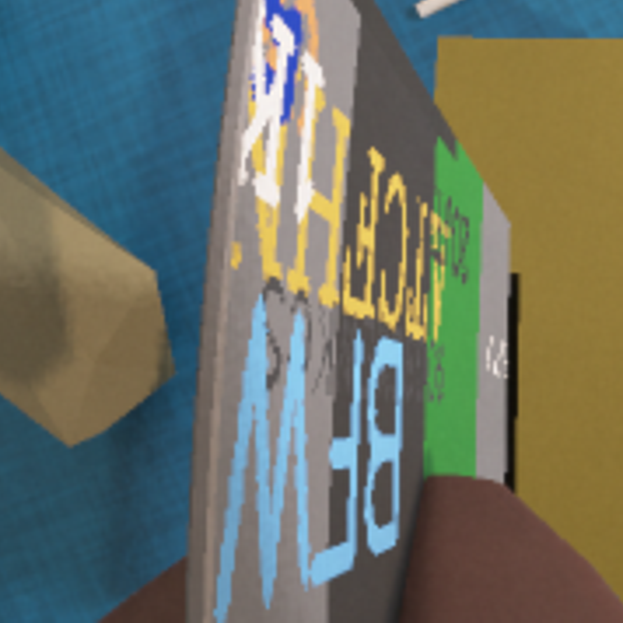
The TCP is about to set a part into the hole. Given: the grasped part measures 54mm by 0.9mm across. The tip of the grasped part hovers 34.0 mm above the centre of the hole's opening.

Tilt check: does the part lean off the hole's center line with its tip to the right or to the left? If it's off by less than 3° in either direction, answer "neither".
neither
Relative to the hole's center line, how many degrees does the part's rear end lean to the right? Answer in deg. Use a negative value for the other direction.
-0.6
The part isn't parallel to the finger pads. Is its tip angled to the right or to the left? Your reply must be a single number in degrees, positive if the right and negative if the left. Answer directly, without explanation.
0.6
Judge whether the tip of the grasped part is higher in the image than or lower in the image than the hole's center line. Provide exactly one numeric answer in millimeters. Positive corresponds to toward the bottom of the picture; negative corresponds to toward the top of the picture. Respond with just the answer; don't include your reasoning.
-1.8
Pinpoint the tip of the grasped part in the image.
(500, 473)
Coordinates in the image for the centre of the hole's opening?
(508, 472)
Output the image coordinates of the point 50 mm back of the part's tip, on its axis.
(409, 514)
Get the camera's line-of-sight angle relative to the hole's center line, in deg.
6.2°
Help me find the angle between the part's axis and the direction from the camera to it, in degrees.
7.1°
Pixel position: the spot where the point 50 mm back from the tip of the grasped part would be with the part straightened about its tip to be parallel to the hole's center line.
(418, 515)
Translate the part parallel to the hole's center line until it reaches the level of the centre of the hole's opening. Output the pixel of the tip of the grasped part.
(526, 460)
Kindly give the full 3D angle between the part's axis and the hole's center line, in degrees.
0.6°
